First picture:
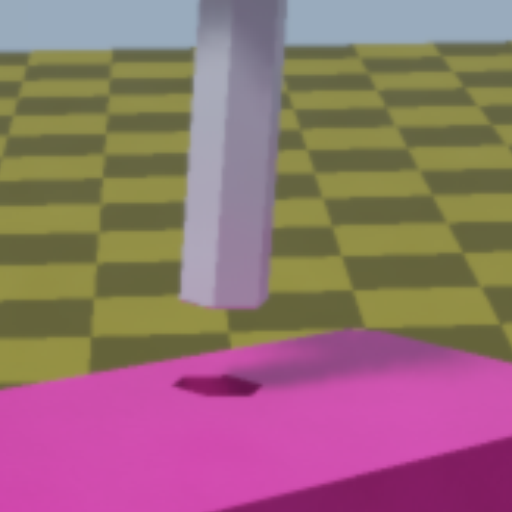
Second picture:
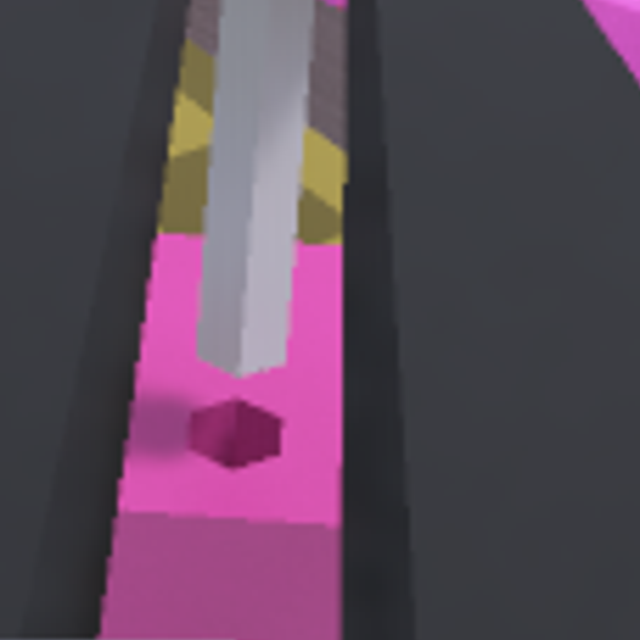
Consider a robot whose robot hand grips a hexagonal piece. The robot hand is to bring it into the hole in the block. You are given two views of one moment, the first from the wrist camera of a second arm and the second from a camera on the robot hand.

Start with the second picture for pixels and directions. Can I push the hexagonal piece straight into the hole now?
Yes. It's lined up and straight, so guide it straight in.
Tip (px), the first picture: (224, 301)
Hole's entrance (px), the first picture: (217, 385)
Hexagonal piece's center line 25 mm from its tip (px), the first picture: (240, 42)
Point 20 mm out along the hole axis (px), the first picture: (232, 179)
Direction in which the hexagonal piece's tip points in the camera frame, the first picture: [-0.07, 1.00, 0.07]
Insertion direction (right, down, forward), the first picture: [-0.07, 1.00, 0.07]
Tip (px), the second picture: (241, 346)
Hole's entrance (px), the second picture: (234, 433)
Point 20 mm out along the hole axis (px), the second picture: (251, 219)
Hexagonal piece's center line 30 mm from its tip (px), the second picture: (266, 19)
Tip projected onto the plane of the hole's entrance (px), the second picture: (234, 433)
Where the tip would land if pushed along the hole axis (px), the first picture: (218, 385)
